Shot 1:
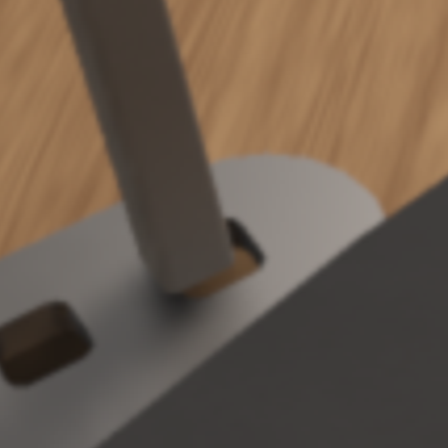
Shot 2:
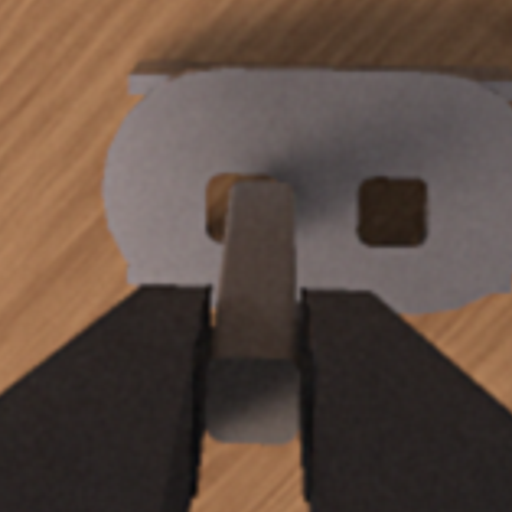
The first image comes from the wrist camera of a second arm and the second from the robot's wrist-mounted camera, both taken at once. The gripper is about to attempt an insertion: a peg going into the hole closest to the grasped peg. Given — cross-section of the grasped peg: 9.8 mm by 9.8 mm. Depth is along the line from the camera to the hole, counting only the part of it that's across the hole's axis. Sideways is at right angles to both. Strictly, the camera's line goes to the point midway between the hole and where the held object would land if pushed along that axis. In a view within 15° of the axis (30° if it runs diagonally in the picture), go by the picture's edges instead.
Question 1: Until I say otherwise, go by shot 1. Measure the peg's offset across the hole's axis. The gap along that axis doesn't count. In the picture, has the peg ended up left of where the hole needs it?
Yes
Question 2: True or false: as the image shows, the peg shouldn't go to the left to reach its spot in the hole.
True
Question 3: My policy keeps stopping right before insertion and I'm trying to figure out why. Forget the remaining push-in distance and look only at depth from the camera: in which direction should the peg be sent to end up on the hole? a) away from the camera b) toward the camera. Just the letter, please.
a
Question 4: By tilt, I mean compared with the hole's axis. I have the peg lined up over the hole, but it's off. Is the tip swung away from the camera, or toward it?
Toward the camera.
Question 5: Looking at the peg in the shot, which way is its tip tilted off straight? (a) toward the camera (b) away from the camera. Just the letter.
a
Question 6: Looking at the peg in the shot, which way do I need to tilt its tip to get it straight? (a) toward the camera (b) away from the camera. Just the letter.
b
